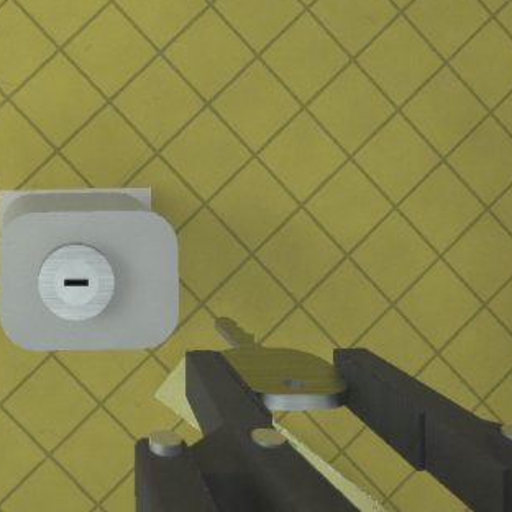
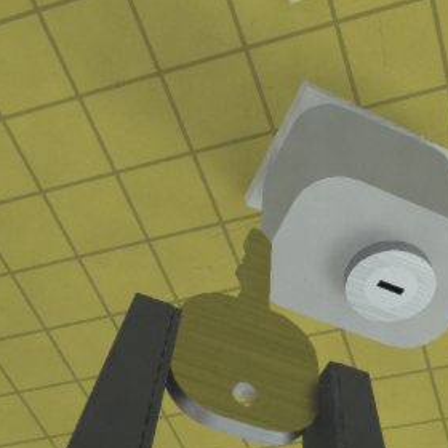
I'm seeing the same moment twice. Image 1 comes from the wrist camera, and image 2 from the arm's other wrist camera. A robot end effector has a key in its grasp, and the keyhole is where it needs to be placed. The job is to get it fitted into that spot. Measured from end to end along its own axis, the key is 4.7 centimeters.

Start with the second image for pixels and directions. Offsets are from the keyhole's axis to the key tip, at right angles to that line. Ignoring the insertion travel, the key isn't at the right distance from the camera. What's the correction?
Move it farther from the camera.
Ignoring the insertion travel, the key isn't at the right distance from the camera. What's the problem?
It's too close to the camera.
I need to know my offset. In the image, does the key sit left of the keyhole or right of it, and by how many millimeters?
Left of it, 28 mm
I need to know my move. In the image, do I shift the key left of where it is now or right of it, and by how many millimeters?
Right of it, 28 mm
